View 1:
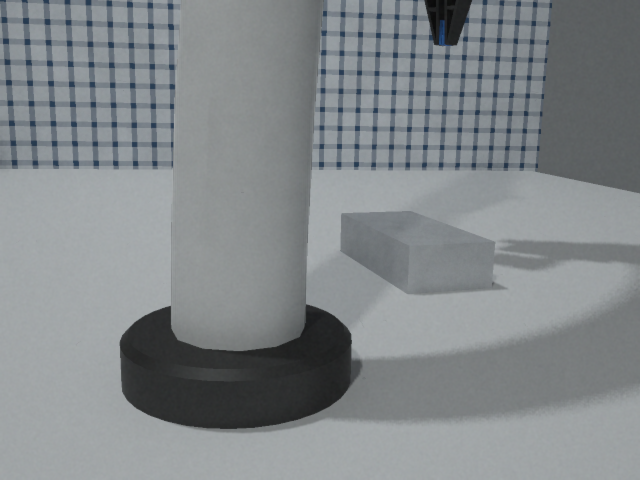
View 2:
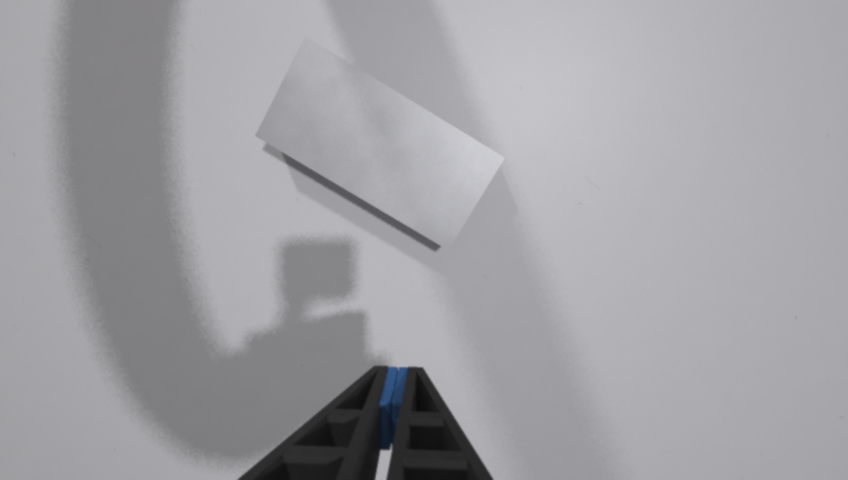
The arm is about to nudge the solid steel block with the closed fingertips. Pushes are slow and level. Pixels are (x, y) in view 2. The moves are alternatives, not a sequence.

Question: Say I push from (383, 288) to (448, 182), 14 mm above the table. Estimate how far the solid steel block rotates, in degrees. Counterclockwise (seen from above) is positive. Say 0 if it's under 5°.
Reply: 28

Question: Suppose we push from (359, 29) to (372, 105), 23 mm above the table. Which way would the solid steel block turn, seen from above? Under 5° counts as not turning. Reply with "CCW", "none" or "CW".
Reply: CCW

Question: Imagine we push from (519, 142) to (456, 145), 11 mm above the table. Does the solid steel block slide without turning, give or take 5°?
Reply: No
